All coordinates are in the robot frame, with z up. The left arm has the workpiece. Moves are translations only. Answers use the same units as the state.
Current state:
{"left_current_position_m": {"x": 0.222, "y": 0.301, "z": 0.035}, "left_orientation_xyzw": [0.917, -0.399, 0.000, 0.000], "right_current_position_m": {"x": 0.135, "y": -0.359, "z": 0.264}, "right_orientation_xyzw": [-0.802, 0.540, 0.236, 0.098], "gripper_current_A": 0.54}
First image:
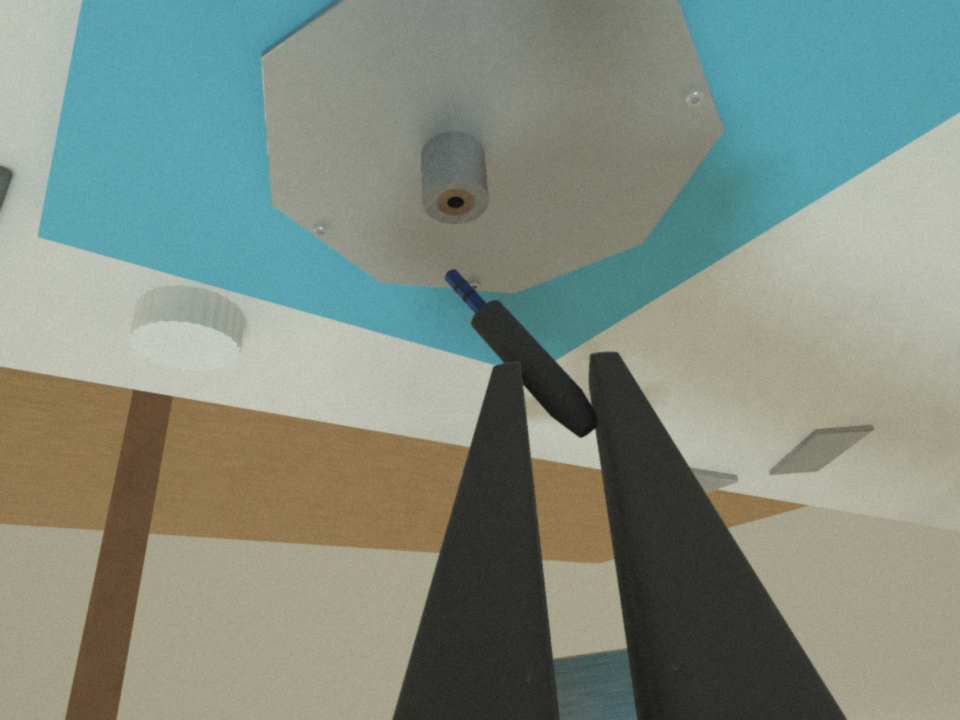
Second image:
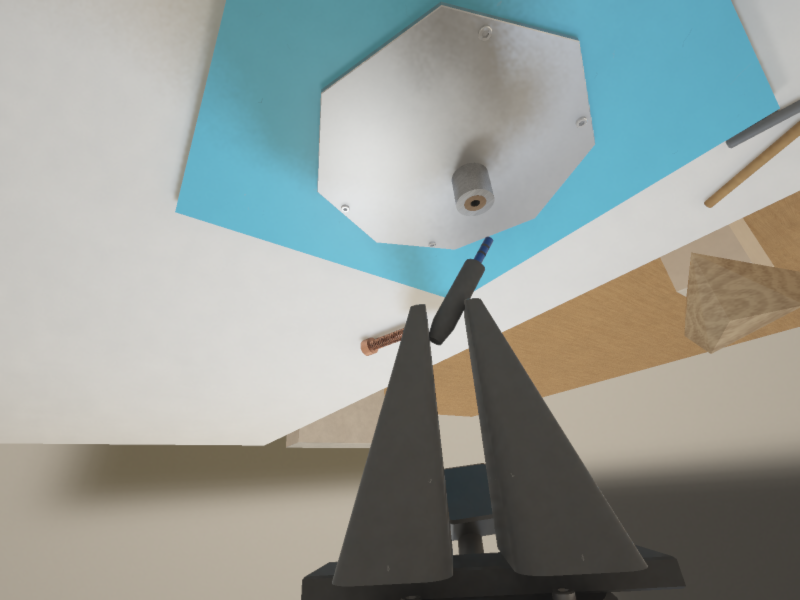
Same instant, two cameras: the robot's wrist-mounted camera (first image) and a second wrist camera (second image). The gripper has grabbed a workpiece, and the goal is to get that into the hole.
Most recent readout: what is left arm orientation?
[0.917, -0.399, 0.000, 0.000]
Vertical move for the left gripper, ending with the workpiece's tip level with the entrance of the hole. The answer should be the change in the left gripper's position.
{"x": 0.000, "y": 0.000, "z": -0.020}
